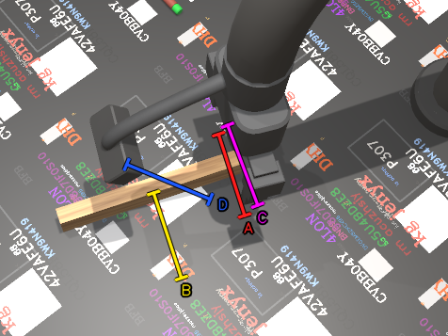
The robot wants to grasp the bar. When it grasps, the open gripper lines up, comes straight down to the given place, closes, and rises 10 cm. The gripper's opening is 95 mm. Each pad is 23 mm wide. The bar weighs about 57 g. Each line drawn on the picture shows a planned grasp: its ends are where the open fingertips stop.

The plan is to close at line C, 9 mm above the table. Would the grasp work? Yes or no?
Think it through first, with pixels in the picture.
Open fingertips: (227, 125) and (257, 205)
Way in: clear.
The fingers overlap it by 20 mm from their tips.
Width at the pads: 16 mm
Once gripped, the pads press on it head-on.
Weight: about 57 g
Center of mass: (150, 190), 96 mm horizontally from the middle of where it's gripped
The pads can hold that.
Answer: Yes
